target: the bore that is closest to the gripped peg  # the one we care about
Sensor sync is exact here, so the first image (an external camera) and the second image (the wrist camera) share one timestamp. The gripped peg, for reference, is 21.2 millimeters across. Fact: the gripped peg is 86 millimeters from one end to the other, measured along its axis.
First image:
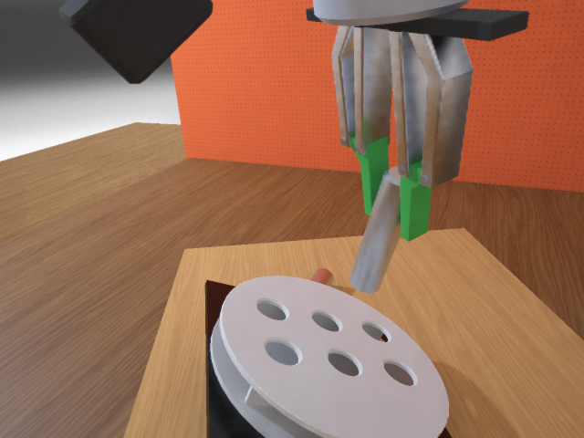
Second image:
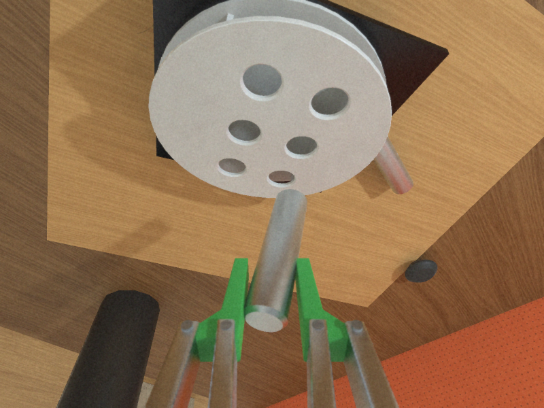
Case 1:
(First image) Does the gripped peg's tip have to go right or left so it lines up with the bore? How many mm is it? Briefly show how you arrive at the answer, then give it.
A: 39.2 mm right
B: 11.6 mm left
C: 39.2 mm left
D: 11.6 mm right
Tip at [364, 283], bore at [326, 320]
Gap along the axis ≈ 35.2 mm
Pushed straight in, it lands at [343, 325]
Its miss has a component of 16.9 px right
Scale that way ≈ 1.46 px/mm
Offset = 16.9 / 1.46 = 11.6 mm
Final answer: B
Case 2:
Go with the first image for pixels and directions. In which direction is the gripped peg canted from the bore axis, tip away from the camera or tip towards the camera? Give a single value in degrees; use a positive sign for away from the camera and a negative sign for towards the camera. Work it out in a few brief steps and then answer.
If it were straight, the gripped peg would be seen about 68° from end-on
It's seen about 48° from end-on
Its tail end leans 68 - 48 = 20° towards the camera, so its tip points away from the camera
Final answer: 20
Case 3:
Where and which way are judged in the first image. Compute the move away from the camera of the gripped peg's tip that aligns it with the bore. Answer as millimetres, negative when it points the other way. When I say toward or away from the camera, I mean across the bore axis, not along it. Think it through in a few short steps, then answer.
The first image: tip at [364, 283], bore at [326, 320]
The second image: tip at [291, 199], bore at [301, 148]
Let g be the gap along the axis, d the offset away from the first image's camera, and s the offset to the right in the first image
s ≈ 11.5 mm
In the first image it looks 33.1 mm out along the axis: 0.88 g + 0.48 d - 0.01 s = 33.1
In the second image it looks -6.6 mm across the axis (right is positive): 0.57 d - 0.82 s = -6.6
Solving: g = 35.0 mm, d = 5.0 mm
Final answer: -5.0
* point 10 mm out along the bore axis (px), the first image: [332, 308]
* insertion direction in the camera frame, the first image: [-0.36, 0.88, 0.31]
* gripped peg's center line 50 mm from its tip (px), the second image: [278, 258]
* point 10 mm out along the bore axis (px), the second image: [301, 159]
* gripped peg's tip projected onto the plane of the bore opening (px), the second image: [292, 158]
